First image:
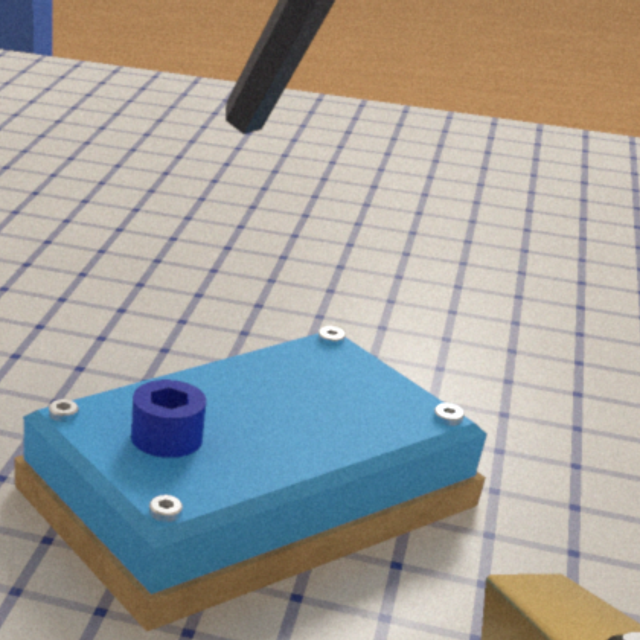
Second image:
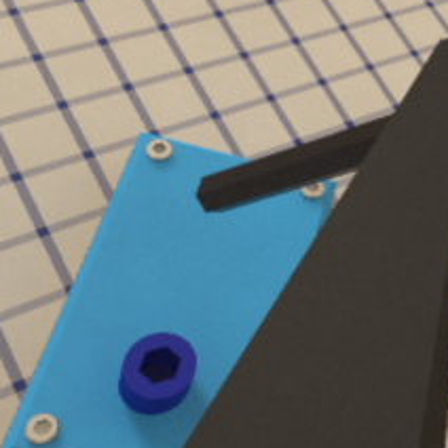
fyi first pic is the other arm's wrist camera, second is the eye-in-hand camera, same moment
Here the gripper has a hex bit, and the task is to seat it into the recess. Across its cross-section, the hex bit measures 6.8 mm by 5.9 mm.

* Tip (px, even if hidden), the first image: (243, 117)
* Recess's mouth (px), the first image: (169, 398)
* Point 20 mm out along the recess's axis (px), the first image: (177, 291)
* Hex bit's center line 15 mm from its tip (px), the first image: (280, 47)
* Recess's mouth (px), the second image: (160, 364)
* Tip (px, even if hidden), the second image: (210, 195)
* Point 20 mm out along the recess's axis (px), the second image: (172, 319)
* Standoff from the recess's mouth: 46.5 mm
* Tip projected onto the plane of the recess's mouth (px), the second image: (176, 317)
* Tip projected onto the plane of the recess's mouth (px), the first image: (215, 385)
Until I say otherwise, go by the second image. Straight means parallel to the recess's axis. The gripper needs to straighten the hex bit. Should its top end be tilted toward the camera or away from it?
away
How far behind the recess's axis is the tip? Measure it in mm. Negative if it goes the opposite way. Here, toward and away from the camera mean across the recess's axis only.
9.8
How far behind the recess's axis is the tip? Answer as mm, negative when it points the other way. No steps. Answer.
9.8
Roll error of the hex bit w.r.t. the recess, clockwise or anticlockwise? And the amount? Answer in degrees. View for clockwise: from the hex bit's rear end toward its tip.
0°
